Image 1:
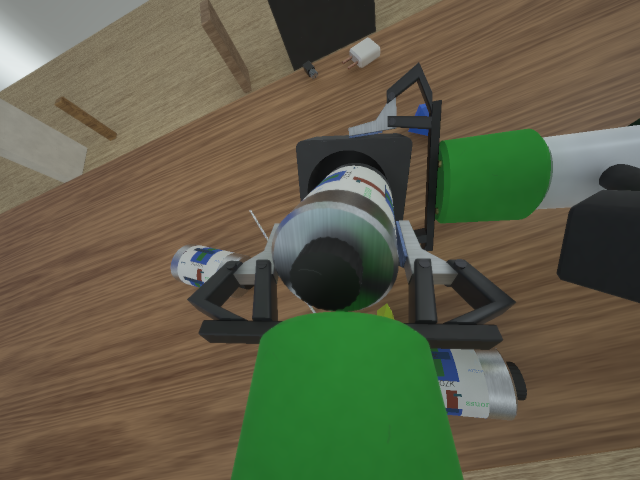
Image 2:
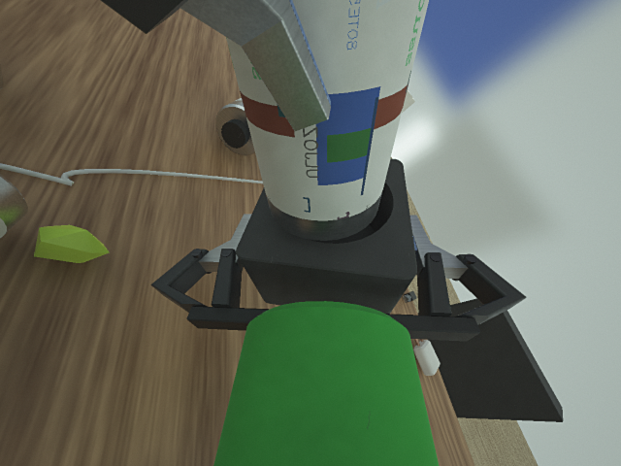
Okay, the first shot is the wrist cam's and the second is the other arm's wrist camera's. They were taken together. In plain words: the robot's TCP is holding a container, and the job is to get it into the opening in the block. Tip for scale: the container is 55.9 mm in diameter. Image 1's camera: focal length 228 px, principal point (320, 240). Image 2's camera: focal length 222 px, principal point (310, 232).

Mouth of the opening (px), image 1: (346, 193)
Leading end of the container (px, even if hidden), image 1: (354, 199)
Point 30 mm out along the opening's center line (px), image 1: (342, 205)
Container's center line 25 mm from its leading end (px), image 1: (351, 209)
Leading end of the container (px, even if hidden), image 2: (323, 201)
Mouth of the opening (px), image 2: (333, 196)
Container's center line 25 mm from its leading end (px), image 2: (322, 158)
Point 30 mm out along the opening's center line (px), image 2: (334, 145)
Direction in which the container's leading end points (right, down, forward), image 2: [0.05, 0.66, 0.75]
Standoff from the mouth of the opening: 1.6 mm
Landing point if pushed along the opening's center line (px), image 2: (323, 204)
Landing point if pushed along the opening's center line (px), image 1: (355, 198)
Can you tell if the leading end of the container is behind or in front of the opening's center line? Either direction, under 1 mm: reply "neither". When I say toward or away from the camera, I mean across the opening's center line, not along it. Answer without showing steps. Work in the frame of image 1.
Behind
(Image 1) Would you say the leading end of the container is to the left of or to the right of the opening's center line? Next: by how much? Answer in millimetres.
Right, 7.6 mm
